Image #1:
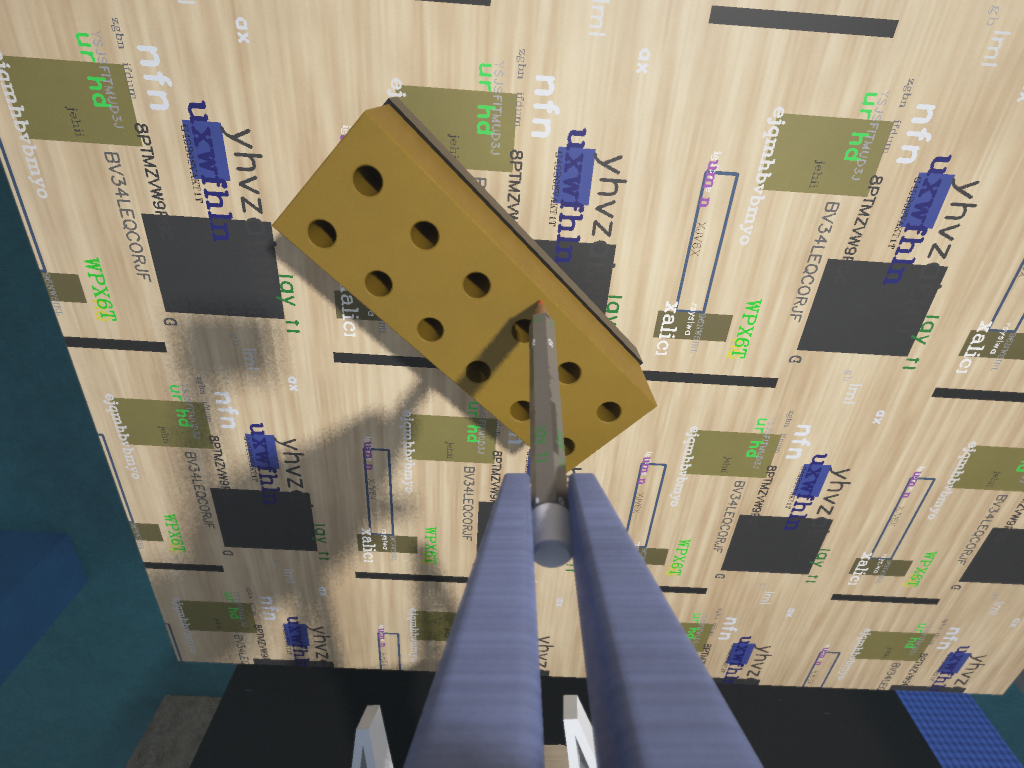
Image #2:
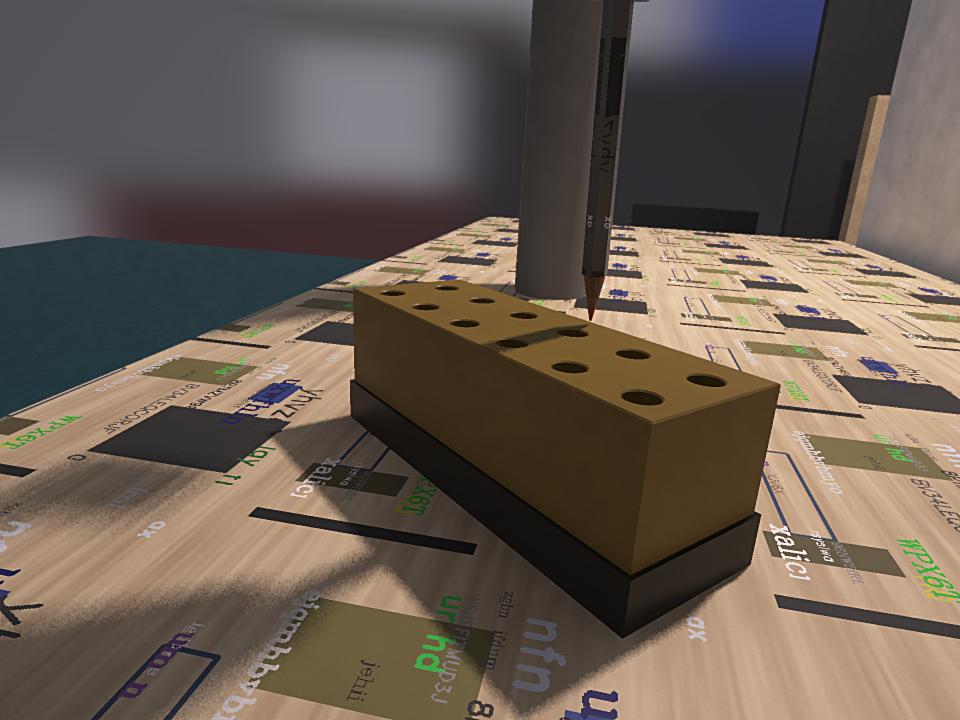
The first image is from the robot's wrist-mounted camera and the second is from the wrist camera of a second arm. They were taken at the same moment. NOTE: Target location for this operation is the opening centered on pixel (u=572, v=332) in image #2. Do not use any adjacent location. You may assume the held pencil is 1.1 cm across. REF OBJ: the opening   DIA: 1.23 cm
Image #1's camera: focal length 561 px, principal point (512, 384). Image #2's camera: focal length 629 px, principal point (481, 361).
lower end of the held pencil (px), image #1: (540, 301)
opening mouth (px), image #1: (524, 331)
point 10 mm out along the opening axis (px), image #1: (524, 340)
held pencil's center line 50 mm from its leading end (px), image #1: (543, 360)
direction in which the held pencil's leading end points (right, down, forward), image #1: [0.02, -0.58, 0.81]
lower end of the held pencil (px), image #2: (590, 320)
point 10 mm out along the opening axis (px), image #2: (575, 308)
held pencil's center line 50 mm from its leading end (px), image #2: (600, 201)
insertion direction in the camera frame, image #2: [-0.05, 0.95, 0.31]
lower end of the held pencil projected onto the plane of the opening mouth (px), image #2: (590, 324)
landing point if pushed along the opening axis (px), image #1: (540, 299)
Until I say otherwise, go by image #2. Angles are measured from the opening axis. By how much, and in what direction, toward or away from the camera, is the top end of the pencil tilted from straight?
6.3° toward the camera
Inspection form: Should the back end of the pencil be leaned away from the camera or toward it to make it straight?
The back end should be leaned 6.3° away from the camera.
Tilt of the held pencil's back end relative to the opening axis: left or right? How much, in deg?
left, 1.0°
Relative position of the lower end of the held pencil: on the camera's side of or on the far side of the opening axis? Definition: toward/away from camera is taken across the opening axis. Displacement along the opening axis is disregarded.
far side
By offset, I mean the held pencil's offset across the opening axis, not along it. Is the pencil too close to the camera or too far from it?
Too far
